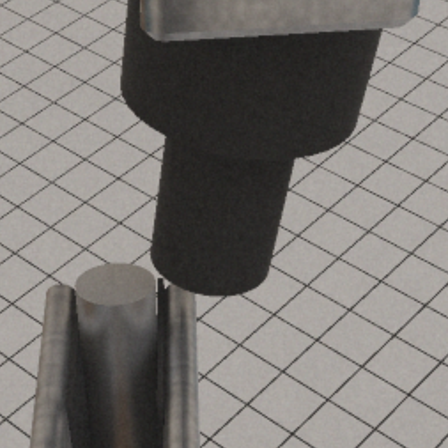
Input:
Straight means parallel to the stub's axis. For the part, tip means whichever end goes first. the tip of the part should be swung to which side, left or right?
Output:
right
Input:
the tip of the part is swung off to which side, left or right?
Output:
left
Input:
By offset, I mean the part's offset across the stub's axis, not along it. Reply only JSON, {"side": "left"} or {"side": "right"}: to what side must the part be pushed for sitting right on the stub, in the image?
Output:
{"side": "left"}
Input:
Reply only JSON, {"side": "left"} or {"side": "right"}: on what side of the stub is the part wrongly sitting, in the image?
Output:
{"side": "right"}
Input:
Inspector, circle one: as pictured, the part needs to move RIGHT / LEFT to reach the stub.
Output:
Left
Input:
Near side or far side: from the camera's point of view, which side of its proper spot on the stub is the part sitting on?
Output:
Far side
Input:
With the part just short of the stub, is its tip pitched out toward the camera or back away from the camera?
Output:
Back away from the camera
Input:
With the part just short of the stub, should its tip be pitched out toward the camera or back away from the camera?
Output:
Out toward the camera
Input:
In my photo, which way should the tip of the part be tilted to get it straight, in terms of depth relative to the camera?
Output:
Toward the camera
